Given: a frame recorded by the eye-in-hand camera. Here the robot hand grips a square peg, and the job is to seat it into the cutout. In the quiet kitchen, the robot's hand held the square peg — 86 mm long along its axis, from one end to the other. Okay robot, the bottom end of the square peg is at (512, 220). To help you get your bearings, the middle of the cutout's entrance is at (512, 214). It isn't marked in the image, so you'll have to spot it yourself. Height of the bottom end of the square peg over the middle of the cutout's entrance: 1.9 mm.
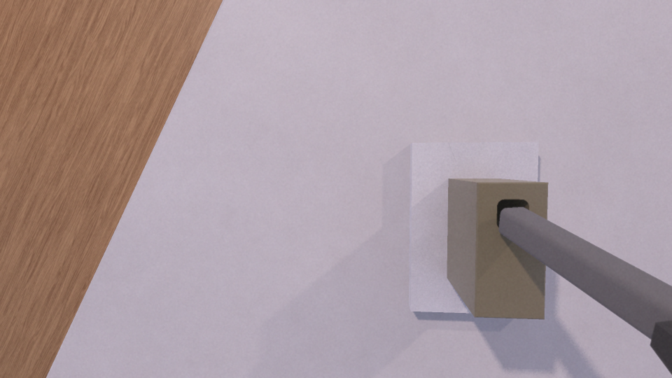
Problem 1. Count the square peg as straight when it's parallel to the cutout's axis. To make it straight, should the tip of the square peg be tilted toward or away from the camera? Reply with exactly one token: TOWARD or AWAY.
AWAY
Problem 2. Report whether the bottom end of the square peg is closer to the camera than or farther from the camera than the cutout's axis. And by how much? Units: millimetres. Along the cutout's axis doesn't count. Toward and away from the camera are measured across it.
0.1 mm closer
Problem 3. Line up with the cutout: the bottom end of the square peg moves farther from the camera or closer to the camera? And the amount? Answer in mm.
0.1 mm farther
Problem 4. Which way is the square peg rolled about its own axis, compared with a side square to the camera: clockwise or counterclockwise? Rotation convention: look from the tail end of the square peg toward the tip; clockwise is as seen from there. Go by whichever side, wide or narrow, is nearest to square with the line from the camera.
Counterclockwise
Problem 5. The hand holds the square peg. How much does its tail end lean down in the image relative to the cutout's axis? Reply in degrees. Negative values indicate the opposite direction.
8
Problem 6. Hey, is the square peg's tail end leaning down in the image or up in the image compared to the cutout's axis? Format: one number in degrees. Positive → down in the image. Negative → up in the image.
8
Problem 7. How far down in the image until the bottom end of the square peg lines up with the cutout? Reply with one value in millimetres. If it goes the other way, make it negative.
-1.8
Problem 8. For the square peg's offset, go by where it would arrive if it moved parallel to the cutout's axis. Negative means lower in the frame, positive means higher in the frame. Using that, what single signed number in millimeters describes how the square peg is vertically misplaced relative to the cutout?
-1.8 mm
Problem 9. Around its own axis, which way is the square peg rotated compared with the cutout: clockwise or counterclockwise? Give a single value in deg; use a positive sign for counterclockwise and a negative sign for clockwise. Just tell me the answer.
1
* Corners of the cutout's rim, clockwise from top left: (497, 199), (529, 199), (528, 230), (496, 229)
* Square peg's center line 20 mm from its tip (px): (554, 246)
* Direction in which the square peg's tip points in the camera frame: [-0.14, -0.27, 0.95]
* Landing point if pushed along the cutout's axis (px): (510, 219)
